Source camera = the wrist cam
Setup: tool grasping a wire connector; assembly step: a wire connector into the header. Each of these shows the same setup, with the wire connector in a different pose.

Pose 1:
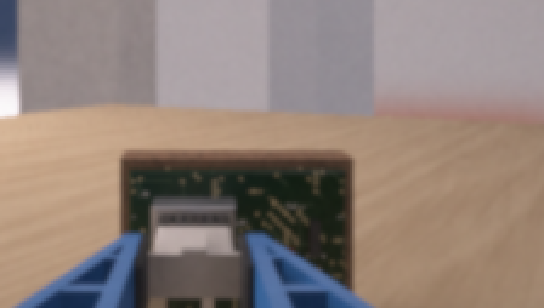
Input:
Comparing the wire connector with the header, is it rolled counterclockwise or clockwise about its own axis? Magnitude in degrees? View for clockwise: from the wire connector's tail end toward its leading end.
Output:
0°
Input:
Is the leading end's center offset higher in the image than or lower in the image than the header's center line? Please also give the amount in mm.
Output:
0.0 mm
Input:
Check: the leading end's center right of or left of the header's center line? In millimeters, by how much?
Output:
0.0 mm
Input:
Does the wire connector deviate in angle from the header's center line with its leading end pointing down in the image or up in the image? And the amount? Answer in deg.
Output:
0°
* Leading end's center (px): (194, 243)

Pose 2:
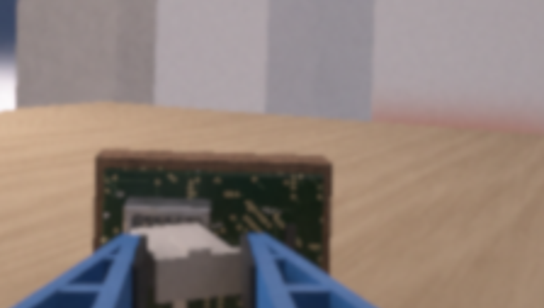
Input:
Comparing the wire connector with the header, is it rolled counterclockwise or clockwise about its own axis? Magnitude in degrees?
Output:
Counterclockwise, 2°
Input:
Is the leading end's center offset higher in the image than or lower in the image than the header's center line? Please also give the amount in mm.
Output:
Lower, 0.1 mm
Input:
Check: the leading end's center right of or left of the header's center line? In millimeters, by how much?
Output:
0.0 mm
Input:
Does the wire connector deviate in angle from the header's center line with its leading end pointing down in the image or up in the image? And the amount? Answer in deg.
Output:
Up, 1°
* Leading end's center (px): (165, 243)

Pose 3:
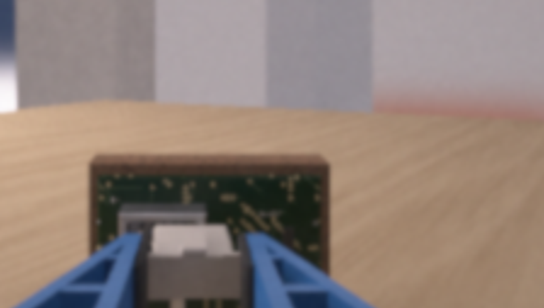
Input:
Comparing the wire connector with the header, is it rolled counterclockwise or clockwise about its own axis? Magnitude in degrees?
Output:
0°
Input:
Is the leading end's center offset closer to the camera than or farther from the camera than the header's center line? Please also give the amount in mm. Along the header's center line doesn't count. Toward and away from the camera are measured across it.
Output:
Closer, 1.2 mm
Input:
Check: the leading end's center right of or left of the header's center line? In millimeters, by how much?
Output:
Right, 6.2 mm
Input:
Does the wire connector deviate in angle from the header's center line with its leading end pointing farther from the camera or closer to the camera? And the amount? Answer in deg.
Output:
0°
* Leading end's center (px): (190, 242)

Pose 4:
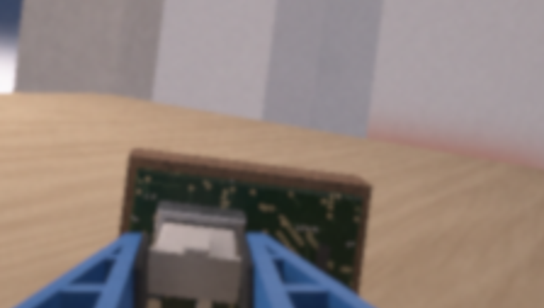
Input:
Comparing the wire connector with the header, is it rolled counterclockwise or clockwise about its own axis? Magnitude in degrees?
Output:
Counterclockwise, 1°
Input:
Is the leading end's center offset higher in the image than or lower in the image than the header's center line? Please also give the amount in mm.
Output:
0.0 mm
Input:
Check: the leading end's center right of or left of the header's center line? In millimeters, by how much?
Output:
Left, 0.3 mm
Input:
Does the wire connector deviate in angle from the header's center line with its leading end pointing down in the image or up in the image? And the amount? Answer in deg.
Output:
0°
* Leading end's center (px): (197, 243)

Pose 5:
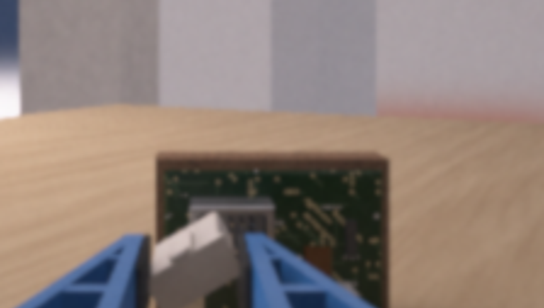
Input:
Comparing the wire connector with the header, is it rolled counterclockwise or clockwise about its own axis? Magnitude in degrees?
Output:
Counterclockwise, 30°
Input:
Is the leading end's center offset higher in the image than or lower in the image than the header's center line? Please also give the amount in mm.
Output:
Higher, 0.1 mm
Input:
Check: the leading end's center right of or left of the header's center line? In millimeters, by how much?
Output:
Left, 8.8 mm
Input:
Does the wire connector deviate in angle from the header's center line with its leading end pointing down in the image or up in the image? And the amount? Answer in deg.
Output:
0°
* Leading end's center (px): (193, 243)
